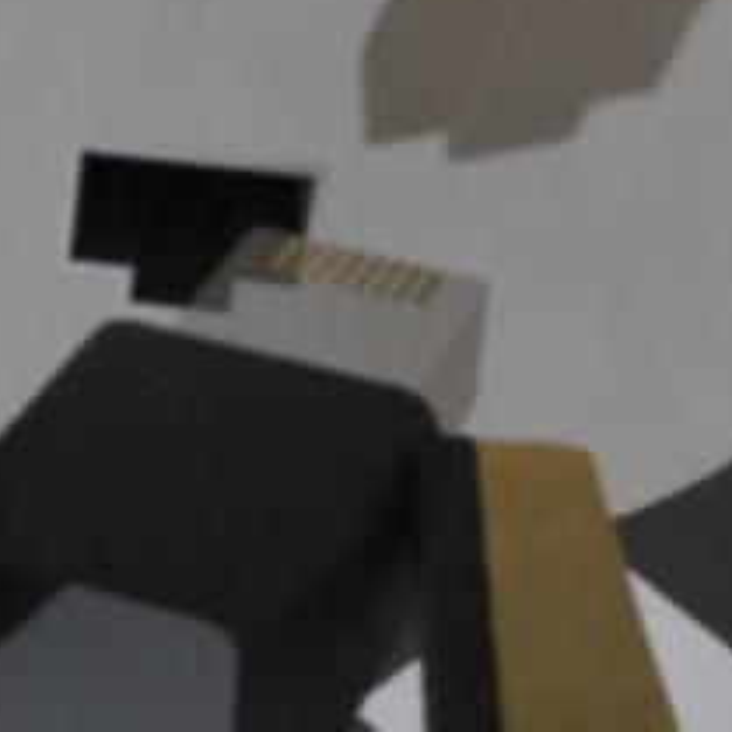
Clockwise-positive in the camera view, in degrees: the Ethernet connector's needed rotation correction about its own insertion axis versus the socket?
4.7°
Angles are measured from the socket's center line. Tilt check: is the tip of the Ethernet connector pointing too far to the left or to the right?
right
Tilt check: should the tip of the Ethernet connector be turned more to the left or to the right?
left
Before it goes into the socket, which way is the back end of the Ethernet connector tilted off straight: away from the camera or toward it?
The back end is tilted 9.4° toward the camera.
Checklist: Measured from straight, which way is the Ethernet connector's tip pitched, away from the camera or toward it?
The tip is pitched 9.4° away from the camera.
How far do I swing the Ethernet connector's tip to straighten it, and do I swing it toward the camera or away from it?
9.4°, toward the camera
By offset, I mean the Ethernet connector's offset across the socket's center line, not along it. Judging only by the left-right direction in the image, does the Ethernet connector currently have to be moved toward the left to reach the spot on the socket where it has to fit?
Yes
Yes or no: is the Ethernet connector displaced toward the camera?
Yes
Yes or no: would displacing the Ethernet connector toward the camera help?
No
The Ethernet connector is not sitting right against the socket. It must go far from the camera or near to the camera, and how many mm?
Far from the camera, by 1 mm.
